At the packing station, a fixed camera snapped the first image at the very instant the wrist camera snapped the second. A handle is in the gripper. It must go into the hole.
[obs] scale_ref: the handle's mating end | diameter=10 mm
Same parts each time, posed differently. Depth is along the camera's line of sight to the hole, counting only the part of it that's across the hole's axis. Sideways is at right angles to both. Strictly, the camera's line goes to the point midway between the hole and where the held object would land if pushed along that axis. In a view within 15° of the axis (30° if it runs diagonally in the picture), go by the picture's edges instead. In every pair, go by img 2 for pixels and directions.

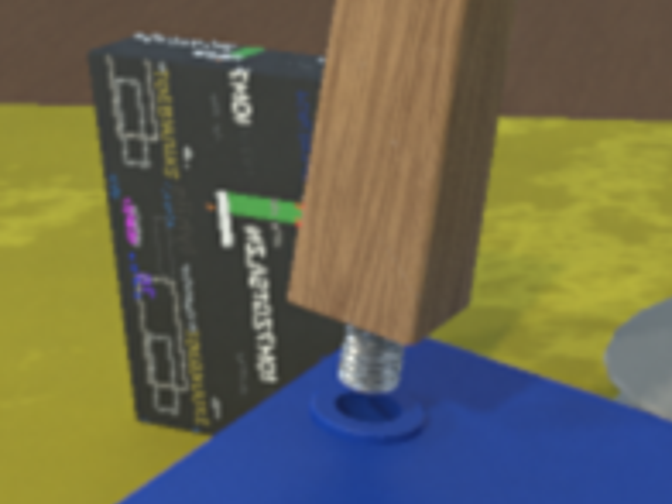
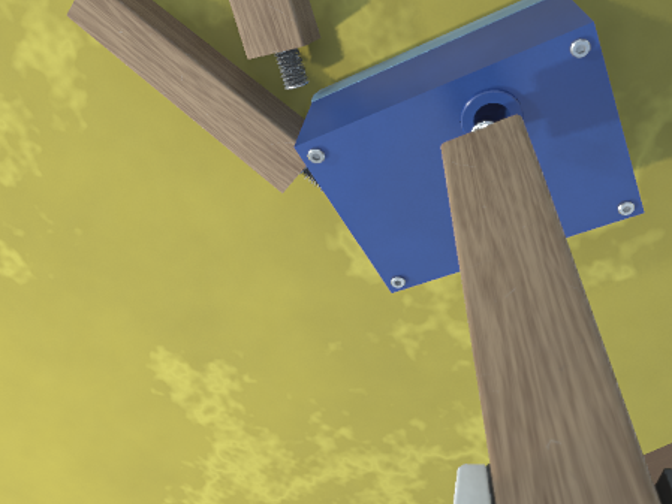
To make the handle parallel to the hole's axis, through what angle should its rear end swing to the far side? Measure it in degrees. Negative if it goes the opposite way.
-2

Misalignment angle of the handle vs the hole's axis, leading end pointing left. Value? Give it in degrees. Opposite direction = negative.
1

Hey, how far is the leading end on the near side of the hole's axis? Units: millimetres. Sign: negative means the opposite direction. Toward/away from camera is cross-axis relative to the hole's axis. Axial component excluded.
-1.1

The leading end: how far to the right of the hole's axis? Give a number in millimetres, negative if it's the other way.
-2.8

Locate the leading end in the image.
(486, 135)

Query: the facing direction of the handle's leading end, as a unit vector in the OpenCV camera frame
[0.00, -0.57, 0.82]

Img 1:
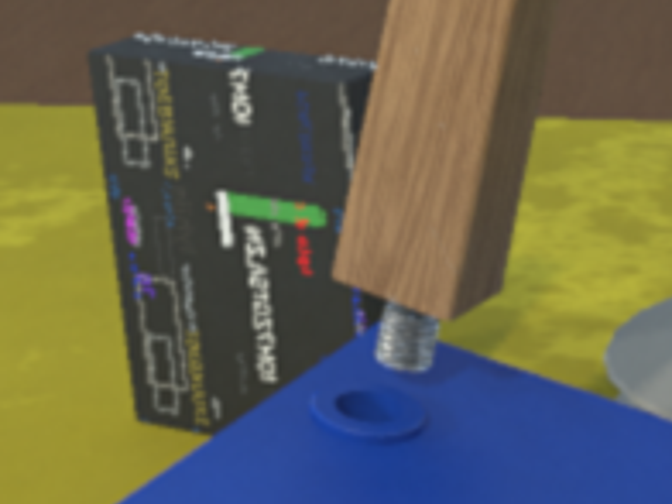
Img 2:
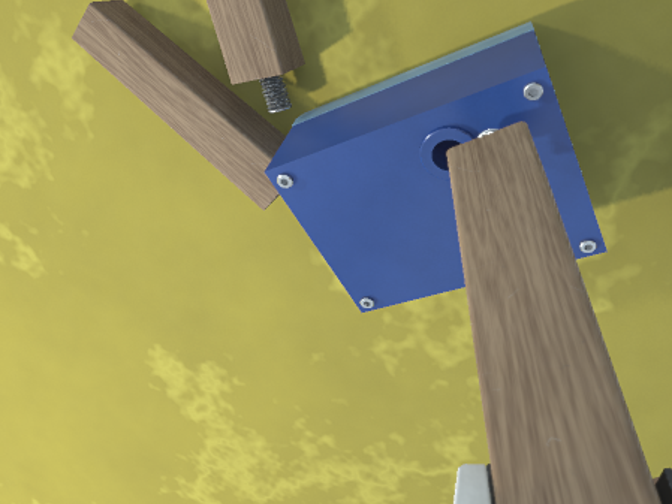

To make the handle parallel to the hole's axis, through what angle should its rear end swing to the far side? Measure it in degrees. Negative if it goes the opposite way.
-1

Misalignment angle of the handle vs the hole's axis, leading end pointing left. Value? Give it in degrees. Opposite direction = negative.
5

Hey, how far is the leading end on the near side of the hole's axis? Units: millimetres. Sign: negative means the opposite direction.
6.2

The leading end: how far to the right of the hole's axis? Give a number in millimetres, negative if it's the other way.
13.0

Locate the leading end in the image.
(492, 142)

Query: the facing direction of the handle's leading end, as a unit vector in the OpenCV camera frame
[0.02, -0.54, 0.84]

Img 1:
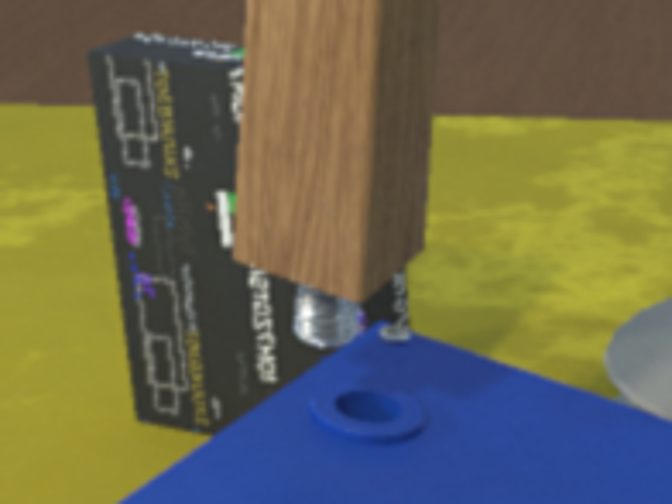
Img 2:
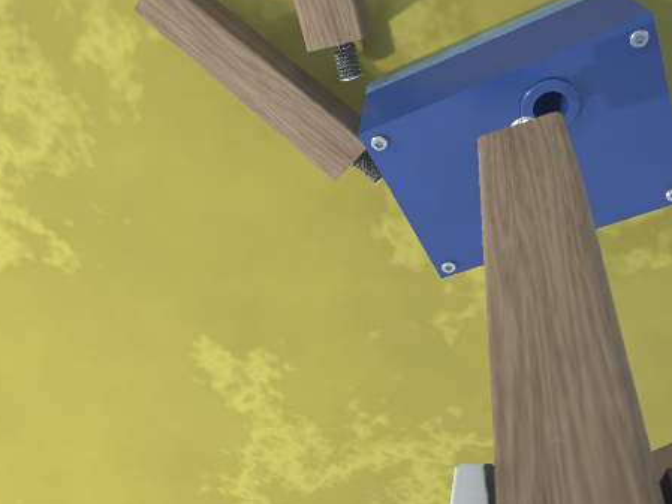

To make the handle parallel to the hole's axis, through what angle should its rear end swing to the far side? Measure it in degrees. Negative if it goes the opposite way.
0

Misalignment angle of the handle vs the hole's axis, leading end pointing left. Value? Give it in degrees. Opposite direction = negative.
-6

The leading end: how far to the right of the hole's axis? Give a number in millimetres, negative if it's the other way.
-9.5

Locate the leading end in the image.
(525, 130)

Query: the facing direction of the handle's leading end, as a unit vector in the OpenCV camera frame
[0.11, -0.58, 0.81]

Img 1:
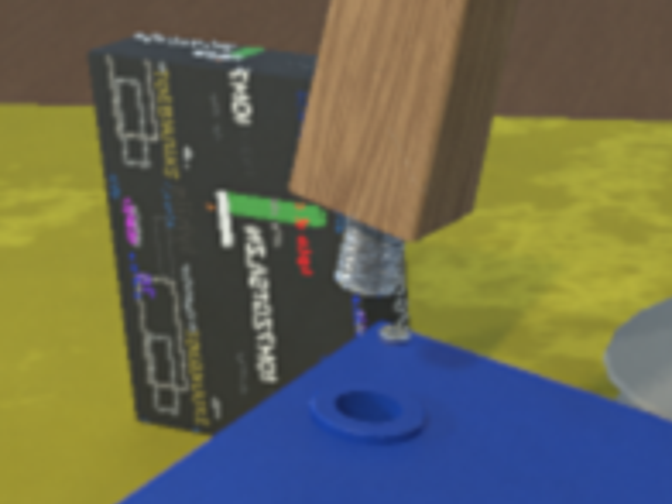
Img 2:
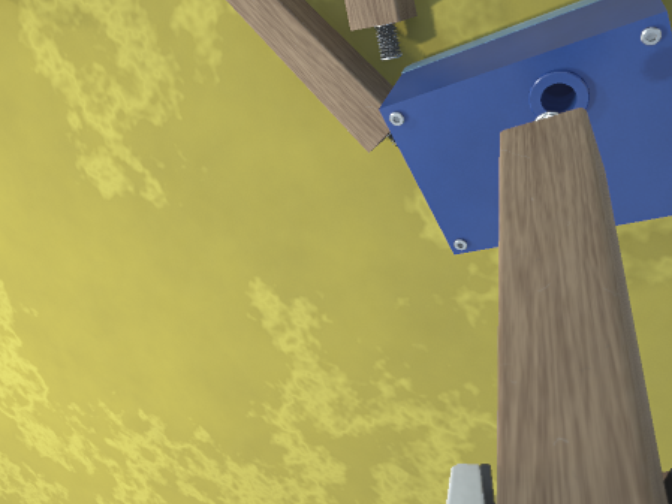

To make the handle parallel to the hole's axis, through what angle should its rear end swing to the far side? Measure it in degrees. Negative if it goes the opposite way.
-3

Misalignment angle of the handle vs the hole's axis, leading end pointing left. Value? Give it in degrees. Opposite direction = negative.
4

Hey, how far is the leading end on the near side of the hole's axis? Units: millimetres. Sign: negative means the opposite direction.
2.0

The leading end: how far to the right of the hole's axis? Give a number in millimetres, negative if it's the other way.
-2.2

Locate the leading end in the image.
(550, 125)

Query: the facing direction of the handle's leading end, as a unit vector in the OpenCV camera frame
[0.18, -0.59, 0.79]

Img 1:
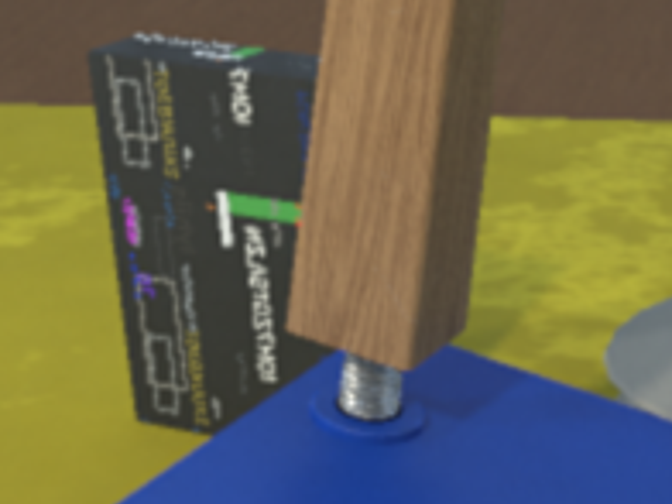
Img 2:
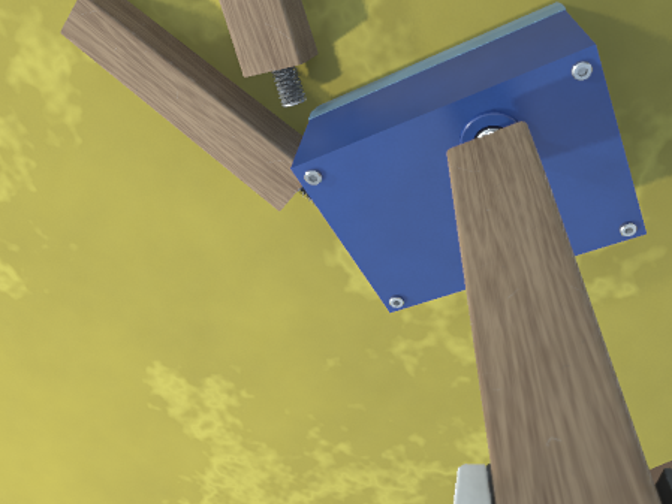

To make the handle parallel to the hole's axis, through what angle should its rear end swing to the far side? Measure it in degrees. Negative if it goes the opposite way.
0

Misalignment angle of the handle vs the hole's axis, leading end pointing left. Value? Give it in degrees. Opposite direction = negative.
0

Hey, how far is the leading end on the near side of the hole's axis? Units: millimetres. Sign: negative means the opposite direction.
0.0

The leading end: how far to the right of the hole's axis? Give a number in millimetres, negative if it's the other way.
0.0

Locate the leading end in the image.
(492, 142)

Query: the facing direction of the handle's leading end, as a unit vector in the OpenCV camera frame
[0.02, -0.54, 0.84]

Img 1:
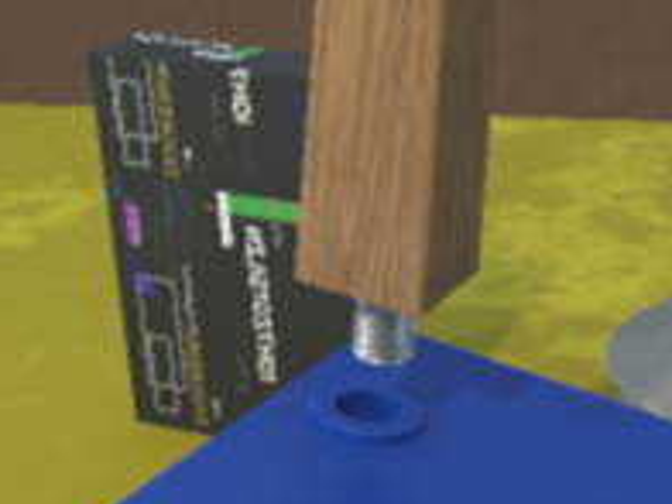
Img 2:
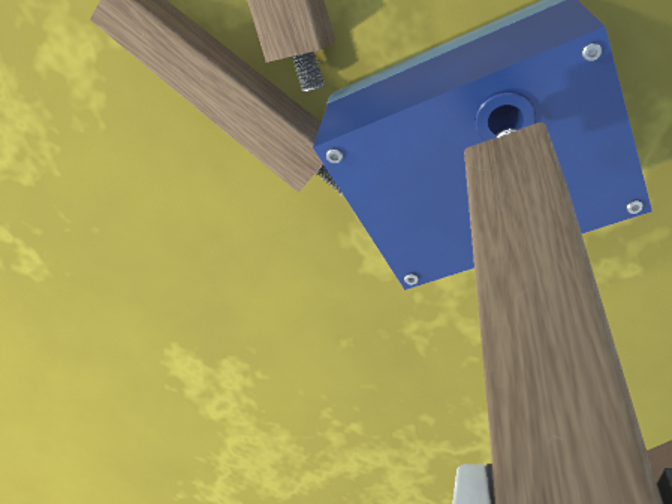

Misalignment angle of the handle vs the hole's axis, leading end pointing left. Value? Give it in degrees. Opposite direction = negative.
-3

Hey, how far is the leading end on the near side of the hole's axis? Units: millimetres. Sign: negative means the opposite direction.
-1.7

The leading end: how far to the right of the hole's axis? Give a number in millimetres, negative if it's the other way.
-0.5

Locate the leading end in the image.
(510, 143)

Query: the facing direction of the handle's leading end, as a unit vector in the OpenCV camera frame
[0.08, -0.54, 0.84]
